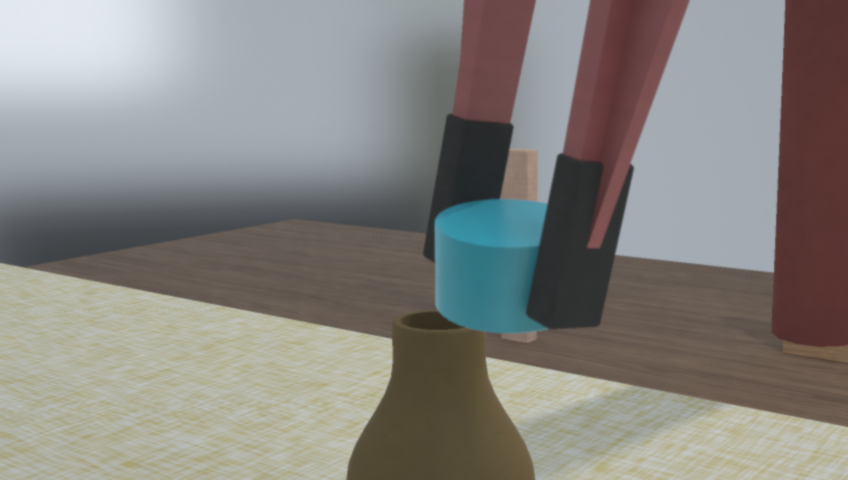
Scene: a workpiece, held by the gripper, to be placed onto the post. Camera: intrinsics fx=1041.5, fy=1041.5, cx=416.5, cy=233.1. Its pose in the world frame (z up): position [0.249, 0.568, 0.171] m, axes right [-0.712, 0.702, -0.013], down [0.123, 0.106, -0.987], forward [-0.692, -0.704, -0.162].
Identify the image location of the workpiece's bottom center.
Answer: [506, 303]
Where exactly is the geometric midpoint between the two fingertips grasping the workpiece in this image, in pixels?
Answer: [505, 289]
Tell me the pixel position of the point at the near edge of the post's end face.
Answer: [437, 331]
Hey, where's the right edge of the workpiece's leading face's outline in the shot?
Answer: [577, 304]
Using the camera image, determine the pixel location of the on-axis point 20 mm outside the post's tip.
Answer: [438, 245]
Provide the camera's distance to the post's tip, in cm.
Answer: 27.6 cm
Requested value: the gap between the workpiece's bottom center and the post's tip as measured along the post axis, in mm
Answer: 18 mm
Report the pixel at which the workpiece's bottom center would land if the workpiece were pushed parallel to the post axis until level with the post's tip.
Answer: [506, 387]
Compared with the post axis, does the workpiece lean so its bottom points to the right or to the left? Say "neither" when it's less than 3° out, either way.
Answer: neither
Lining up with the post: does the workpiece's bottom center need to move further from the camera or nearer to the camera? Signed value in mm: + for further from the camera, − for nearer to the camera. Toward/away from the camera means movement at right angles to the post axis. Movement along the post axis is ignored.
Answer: 58
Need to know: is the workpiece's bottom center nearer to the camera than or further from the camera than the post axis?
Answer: Nearer
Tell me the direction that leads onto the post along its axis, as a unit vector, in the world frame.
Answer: [0.00, 0.00, -1.00]
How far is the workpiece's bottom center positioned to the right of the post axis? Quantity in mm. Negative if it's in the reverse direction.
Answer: 16
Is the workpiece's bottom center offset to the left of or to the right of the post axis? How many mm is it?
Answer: Right, 16 mm
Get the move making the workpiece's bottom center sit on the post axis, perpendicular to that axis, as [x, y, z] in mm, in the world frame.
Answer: [-31.9, -50.5, 0.0]
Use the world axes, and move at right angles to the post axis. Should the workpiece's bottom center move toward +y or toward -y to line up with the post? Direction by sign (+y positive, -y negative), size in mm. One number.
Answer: -51
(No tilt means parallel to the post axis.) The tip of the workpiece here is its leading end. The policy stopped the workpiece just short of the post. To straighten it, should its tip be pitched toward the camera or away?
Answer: Its tip should be pitched toward the camera.
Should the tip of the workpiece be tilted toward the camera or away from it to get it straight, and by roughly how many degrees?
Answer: Toward the camera, 11°
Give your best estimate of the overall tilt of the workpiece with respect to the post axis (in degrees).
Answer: 11°
